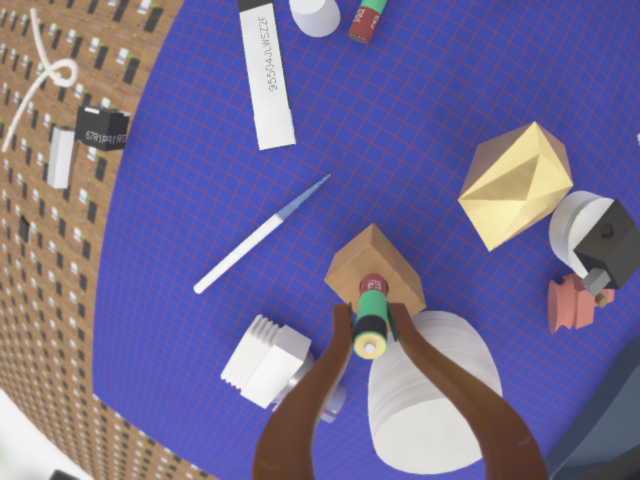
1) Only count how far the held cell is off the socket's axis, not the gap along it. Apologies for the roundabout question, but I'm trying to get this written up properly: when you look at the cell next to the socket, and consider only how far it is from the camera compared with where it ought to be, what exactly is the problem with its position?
It's too close to the camera
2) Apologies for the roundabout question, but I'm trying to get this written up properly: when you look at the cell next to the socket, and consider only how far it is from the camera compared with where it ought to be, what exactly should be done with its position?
Move it farther from the camera
